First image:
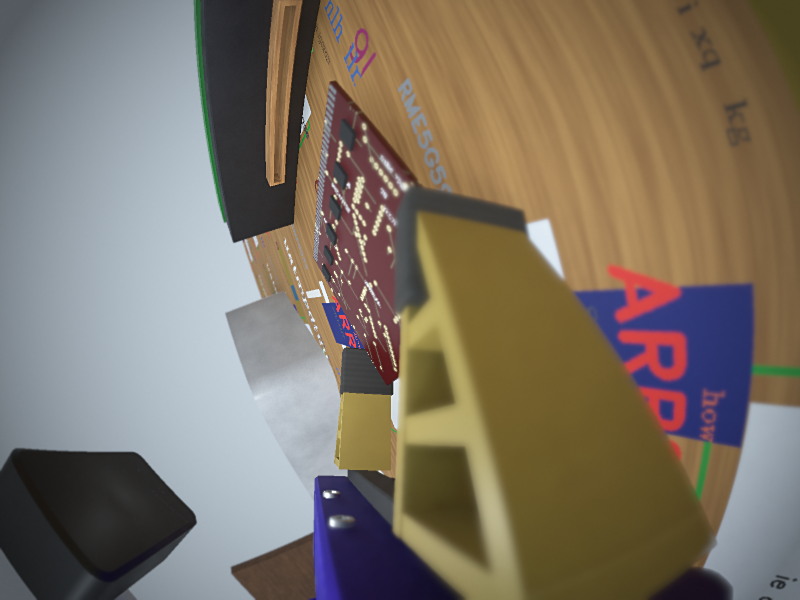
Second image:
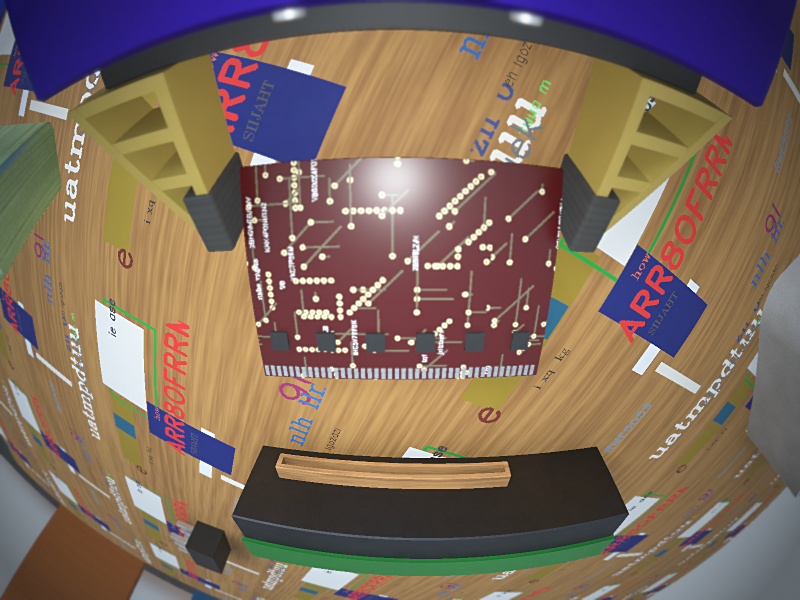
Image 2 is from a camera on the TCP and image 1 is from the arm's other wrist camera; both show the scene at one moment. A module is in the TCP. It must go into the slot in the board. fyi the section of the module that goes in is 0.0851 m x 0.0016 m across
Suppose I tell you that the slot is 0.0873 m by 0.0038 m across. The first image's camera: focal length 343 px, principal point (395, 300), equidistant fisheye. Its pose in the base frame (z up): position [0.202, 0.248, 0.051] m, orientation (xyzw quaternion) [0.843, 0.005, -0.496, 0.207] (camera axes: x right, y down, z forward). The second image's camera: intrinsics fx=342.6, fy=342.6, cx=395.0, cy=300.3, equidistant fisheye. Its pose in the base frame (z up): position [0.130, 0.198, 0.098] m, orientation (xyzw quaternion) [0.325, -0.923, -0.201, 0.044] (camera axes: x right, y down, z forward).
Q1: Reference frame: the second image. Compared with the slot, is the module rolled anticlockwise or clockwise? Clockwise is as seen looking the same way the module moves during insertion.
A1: Anticlockwise
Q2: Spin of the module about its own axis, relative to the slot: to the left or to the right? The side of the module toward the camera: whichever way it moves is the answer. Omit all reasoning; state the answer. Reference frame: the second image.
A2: Right
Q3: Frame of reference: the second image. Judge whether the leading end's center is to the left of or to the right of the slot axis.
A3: Right
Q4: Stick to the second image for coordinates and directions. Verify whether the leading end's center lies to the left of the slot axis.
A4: No
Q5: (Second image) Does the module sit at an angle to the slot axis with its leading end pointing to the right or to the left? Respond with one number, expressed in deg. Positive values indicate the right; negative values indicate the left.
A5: 0
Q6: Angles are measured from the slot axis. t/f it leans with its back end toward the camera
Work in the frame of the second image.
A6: false
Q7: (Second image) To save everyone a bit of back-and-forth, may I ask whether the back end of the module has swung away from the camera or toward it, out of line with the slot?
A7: Away
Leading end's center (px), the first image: (319, 192)
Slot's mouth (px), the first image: (280, 108)
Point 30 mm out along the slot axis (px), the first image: (305, 155)
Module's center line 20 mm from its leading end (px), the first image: (347, 238)
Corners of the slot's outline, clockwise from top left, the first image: (284, 6), (296, 5), (281, 181), (274, 183)
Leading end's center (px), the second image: (401, 378)
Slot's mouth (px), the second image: (391, 469)
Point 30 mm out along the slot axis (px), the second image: (390, 413)
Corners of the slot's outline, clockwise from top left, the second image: (283, 456), (503, 464), (505, 472), (281, 463)
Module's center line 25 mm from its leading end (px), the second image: (402, 300)
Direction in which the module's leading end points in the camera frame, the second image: [0.00, 0.94, 0.35]
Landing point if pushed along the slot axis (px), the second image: (401, 470)
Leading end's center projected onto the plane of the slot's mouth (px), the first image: (279, 115)
